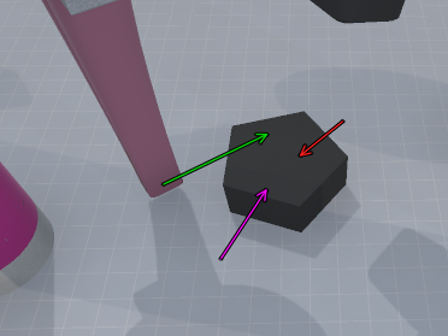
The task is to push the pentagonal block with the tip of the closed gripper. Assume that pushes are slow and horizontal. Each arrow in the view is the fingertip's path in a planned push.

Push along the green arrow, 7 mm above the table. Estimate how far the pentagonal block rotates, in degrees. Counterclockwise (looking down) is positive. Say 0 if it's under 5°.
-37
